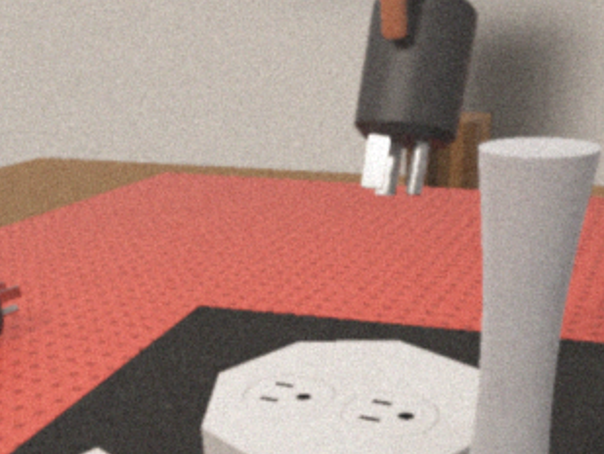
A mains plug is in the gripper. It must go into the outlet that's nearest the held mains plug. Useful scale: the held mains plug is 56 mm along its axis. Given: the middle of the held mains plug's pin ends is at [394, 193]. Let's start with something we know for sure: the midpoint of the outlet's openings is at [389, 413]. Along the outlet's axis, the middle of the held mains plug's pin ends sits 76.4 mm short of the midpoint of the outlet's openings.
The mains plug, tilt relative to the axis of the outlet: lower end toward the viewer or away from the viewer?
Toward
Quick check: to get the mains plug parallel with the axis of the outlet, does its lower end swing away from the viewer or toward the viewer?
Away
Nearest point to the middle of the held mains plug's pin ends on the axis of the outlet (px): [393, 193]
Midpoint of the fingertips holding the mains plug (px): [417, 34]
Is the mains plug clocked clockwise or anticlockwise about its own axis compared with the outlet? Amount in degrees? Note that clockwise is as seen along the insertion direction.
1° clockwise
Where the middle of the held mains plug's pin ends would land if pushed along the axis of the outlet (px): [390, 413]
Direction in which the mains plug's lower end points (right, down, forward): [-0.15, 0.98, 0.13]
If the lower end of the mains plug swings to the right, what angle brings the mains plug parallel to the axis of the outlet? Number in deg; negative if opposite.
+9
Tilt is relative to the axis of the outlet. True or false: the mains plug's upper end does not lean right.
false
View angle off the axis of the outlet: 61°
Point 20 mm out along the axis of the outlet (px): [390, 361]
